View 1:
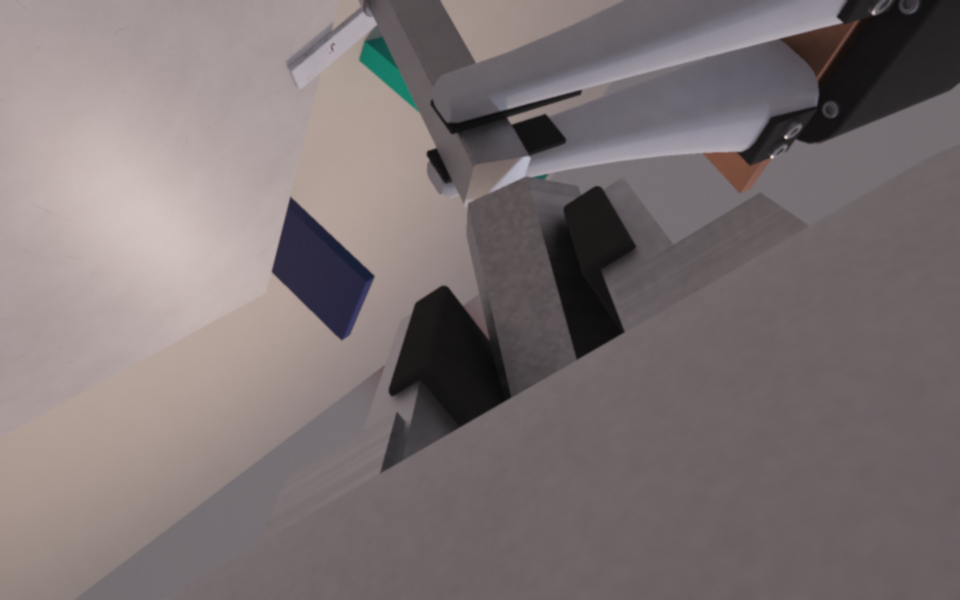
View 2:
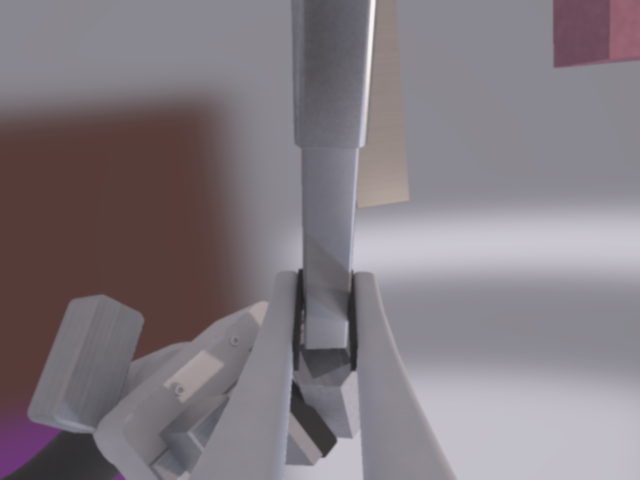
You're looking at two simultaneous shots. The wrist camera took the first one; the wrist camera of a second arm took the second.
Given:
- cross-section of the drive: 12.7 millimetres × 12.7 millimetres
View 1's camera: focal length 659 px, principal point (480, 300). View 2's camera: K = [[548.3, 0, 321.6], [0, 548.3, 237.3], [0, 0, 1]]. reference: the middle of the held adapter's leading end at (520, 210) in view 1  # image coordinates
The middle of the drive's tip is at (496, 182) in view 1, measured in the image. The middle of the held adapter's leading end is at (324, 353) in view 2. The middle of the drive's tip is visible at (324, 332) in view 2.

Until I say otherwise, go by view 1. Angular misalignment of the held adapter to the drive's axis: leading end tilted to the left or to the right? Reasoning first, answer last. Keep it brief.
Leading end at (520, 210)
30 mm back along its center line: (556, 348)
If it were straight, that would be at (585, 333)
The difference has a component of 33.2 px to the left
At about 5.46 px/mm, that's 33.2 / 5.46 = 6.1 mm
Its rear end leans asin(6.1 / 30) = 12° that way, so its leading end points to the right
Answer: Right
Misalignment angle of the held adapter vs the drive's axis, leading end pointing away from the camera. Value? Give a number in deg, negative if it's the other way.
-4
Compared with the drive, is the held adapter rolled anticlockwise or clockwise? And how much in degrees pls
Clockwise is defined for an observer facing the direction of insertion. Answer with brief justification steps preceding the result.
Across its leading end, its midline runs from (470, 202) to (564, 217)
Matched to the drive, that would run from (463, 213) to (573, 207)
So it's rolled about 19° clockwise
Answer: Clockwise, 19°
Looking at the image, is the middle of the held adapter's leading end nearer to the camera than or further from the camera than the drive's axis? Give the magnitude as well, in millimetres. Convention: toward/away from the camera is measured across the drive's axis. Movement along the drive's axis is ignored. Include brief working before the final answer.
View 1: leading end at (520, 210), drive at (496, 182)
View 2: leading end at (324, 353), drive at (324, 332)
Let g be the gap along the axis, d the offset away from view 1's camera, and s the offset to the right in view 1
s ≈ 1.5 mm
In view 1 it looks 7.2 mm out along the axis: 0.81 g + 0.59 d = 7.2
In view 2 it looks 0.1 mm across the axis (right is positive): 0.9 d - 0.44 s = 0.1
Solving: g = 8.3 mm, d = 0.8 mm
Answer: Further, 0.8 mm
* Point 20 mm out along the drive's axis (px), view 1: (535, 257)
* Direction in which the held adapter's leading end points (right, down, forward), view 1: [-0.20, -0.90, 0.38]
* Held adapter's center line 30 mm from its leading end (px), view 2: (335, 396)
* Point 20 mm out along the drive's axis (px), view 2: (323, 372)
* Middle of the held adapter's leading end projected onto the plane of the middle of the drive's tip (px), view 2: (324, 336)
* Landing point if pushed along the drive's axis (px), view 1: (504, 181)
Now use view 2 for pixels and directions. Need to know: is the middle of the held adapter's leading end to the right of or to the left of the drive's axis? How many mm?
Right, 0.1 mm
